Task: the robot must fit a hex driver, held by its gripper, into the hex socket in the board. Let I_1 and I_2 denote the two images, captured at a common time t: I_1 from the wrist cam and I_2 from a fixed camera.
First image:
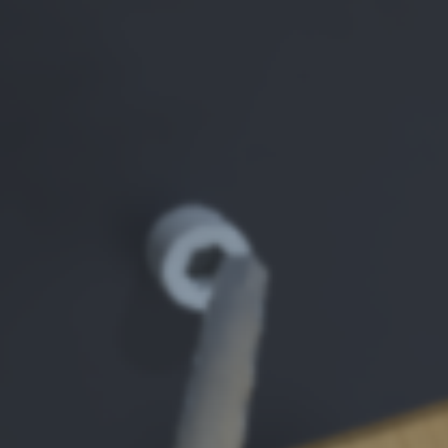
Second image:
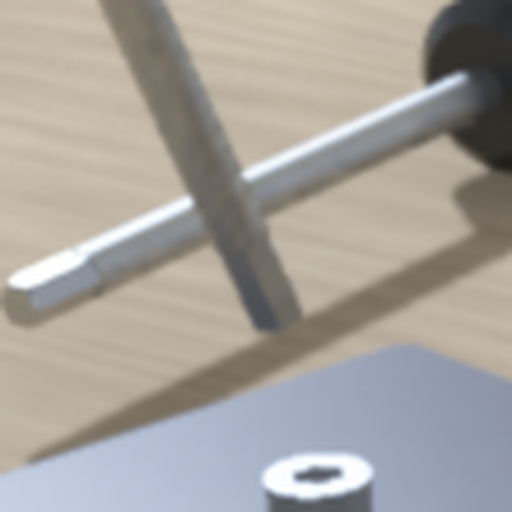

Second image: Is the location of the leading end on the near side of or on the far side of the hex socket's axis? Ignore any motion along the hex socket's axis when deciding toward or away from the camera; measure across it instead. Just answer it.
far side
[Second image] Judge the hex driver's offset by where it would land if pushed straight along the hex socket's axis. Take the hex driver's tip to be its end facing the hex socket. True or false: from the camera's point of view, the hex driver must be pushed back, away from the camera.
False
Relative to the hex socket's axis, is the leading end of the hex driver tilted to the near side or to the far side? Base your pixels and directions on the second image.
far side
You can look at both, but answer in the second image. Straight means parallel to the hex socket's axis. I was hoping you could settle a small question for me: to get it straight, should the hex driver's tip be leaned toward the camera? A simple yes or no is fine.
Yes
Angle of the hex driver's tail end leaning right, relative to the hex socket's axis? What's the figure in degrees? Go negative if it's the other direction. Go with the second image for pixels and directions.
-17
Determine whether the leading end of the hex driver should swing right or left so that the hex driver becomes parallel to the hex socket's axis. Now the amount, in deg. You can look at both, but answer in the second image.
left, 17°
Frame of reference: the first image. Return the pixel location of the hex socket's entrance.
(208, 267)
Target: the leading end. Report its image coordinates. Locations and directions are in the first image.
(241, 274)
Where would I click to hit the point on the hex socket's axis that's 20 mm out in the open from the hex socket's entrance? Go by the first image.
(262, 322)
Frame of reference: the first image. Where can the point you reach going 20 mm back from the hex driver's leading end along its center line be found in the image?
(227, 348)
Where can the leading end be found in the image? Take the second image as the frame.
(278, 318)
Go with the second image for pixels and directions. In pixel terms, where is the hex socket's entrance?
(317, 474)
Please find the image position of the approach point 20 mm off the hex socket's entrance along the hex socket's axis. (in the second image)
(303, 283)
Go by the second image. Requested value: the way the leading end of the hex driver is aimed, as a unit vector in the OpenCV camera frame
[0.25, 0.78, 0.58]
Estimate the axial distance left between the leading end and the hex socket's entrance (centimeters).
1.53 cm
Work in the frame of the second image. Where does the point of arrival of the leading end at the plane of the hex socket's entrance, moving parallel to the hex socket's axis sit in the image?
(289, 464)
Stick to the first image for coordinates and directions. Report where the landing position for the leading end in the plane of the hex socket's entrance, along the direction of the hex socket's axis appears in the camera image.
(200, 234)
